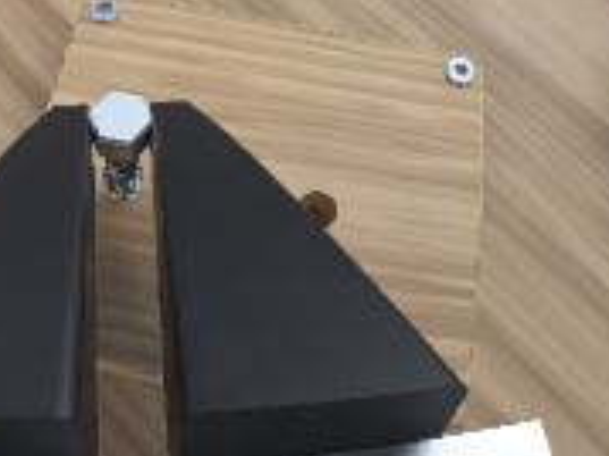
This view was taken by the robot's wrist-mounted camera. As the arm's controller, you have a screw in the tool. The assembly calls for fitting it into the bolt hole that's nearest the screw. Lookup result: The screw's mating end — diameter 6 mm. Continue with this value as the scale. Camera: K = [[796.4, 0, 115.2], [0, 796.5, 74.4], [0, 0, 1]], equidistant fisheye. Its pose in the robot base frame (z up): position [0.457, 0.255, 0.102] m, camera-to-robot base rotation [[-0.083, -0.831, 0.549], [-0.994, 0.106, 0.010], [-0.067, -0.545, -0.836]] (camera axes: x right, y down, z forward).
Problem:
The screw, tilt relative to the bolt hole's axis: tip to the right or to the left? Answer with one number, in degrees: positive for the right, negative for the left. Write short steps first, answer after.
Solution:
Tip at (123, 186)
20 mm back along its center line: (121, 133)
If it were straight, that would be at (116, 133)
The difference has a component of 4.7 px to the right
At about 6.2 px/mm, that's 4.7 / 6.2 = 0.8 mm
Its tail end leans asin(0.8 / 20) = 2° that way, so its tip points to the left
Final answer: -2
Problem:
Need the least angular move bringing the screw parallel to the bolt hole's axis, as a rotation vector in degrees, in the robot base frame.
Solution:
[-2, 0, 0]
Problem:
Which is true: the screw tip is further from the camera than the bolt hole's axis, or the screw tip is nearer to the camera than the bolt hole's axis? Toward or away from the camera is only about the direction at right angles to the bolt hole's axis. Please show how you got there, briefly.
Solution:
Tip at (123, 186), bolt hole at (123, 173)
Gap along the axis ≈ 0.3 mm
Pushed straight in, it lands at (123, 186)
Its miss has a component of 13.4 px nearer to the camera
Scale that way ≈ 4.87 px/mm
Offset = 13.4 / 4.87 = 2.8 mm
Final answer: nearer
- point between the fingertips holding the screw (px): (121, 129)
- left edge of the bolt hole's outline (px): (102, 176)
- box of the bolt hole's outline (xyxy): [102, 155, 143, 191]
